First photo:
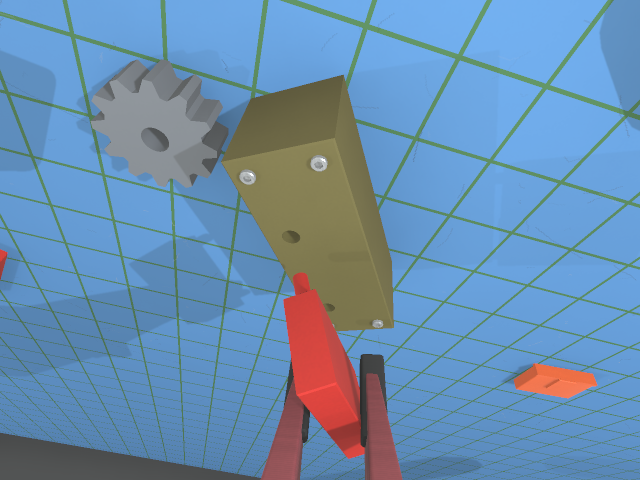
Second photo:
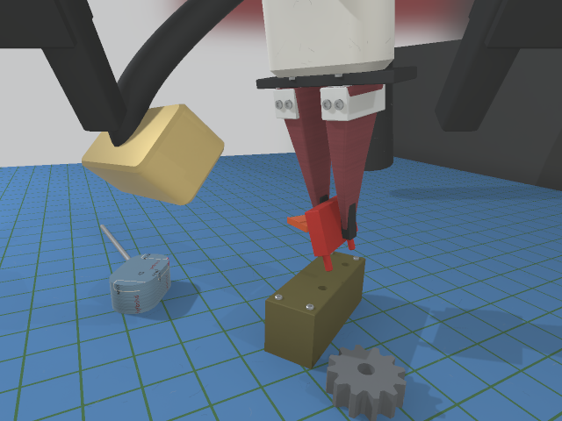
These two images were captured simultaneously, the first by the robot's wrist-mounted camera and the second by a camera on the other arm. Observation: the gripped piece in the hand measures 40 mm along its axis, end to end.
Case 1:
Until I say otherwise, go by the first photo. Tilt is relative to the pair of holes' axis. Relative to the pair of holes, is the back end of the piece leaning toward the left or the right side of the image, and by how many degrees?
Toward the right side, 16 degrees
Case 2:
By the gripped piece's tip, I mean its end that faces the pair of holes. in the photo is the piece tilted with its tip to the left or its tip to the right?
left
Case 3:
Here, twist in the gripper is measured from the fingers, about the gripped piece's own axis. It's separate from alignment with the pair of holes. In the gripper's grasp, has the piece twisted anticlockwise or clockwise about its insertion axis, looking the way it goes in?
Anticlockwise
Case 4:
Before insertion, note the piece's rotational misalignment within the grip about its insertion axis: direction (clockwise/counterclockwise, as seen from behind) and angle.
Counterclockwise, 16°
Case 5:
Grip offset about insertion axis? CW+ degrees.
-16°
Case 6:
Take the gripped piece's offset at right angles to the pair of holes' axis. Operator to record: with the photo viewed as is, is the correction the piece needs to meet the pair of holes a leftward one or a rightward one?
Leftward
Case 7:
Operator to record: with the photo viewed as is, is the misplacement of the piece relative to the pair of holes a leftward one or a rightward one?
Rightward
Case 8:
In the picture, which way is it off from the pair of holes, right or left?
right
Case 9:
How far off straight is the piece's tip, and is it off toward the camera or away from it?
7°, away from the camera
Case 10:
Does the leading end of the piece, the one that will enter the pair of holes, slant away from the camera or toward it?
away
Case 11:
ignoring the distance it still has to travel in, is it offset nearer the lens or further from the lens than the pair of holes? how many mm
further from the lens, 10 mm
